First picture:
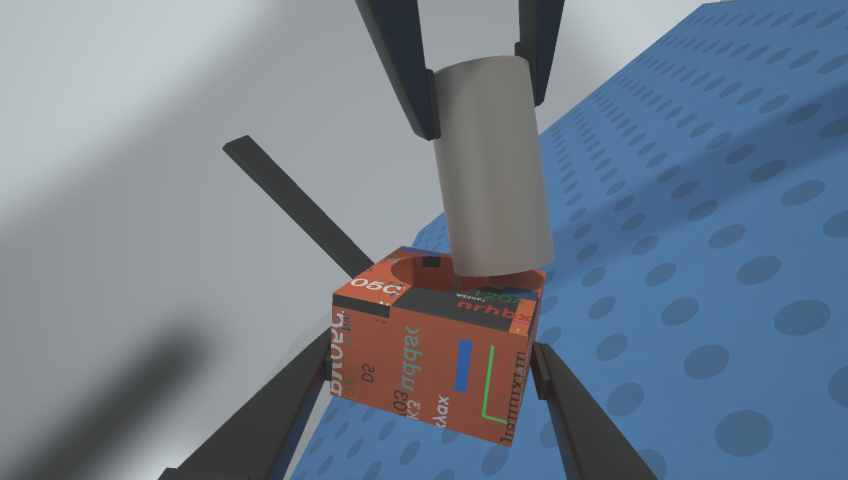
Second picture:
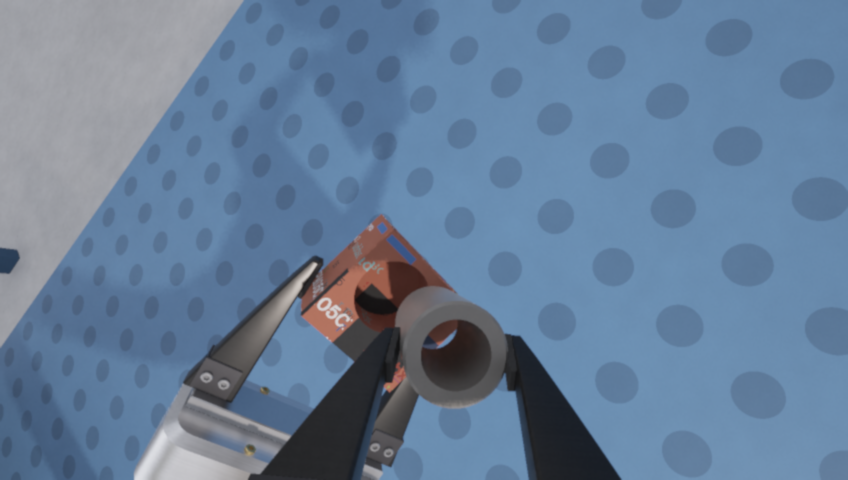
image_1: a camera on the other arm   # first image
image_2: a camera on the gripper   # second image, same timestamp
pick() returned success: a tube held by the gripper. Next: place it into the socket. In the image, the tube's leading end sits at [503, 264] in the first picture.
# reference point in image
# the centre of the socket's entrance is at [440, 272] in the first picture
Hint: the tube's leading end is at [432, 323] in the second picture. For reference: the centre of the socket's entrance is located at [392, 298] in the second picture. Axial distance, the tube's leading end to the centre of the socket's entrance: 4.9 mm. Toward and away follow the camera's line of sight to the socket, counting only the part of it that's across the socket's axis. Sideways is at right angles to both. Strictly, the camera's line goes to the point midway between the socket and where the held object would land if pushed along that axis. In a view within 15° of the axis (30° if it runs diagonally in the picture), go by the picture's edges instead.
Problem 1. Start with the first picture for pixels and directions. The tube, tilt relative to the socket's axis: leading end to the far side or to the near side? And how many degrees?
8° to the near side
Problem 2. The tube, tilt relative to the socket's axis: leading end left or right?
right
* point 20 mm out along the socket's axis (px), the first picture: [446, 211]
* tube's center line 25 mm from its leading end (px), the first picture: [492, 185]
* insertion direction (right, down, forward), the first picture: [-0.08, 0.96, 0.28]
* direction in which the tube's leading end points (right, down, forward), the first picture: [0.16, 0.98, 0.11]
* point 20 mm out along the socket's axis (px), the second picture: [401, 316]
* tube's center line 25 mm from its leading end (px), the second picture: [440, 334]
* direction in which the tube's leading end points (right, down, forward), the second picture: [-0.10, 0.02, 1.00]
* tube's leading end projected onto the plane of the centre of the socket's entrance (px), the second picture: [430, 319]
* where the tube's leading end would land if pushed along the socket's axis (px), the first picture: [501, 278]
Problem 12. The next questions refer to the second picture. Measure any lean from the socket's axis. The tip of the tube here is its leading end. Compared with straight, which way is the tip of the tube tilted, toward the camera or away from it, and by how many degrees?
Away from the camera, 17°
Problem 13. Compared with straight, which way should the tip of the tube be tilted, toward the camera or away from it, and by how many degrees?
Toward the camera, 17°
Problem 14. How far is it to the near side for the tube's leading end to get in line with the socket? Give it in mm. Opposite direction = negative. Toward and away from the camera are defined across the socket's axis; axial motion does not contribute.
17.2
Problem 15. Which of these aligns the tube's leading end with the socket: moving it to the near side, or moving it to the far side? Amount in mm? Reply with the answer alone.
17.2 mm to the near side
